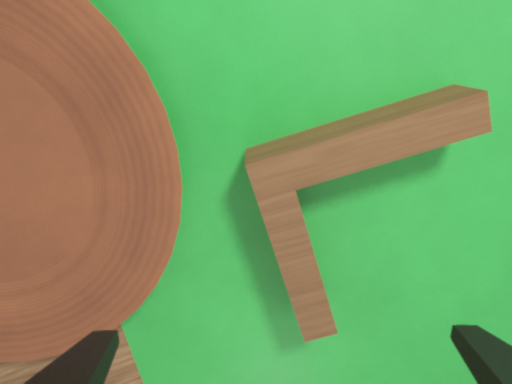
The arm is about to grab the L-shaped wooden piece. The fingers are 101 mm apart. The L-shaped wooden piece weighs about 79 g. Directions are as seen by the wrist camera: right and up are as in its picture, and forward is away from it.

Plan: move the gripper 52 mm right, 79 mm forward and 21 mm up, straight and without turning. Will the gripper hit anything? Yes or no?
No
